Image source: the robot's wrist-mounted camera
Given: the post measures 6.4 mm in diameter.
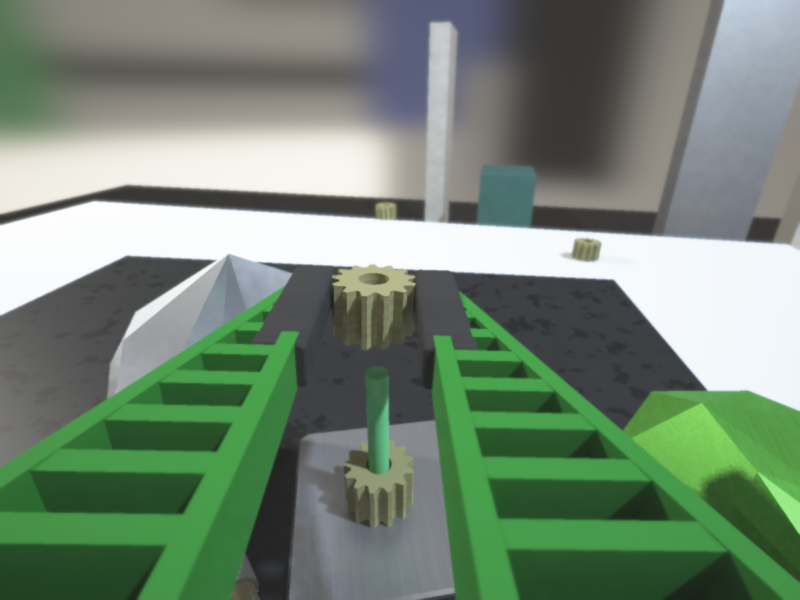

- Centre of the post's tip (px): (376,372)
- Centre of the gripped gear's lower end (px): (373,328)
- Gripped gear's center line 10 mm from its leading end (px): (373,294)
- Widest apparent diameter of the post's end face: 23 px
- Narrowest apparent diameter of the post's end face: 13 px
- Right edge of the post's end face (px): (388,372)
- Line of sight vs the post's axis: 54.7 degrees
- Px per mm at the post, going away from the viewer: 2.1
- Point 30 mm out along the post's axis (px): (374,273)
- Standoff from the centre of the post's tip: 13.0 mm
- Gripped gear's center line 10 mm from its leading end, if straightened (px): (372,295)
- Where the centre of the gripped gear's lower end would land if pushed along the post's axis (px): (374,368)

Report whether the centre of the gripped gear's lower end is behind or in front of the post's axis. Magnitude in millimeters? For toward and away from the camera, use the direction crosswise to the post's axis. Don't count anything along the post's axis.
Behind, 2.0 mm

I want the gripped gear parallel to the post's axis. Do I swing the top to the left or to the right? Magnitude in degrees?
Left, 2.1 degrees

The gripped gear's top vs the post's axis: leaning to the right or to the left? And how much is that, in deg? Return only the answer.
Right, 2.1 degrees

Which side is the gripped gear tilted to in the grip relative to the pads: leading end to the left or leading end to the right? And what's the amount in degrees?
0.0 degrees
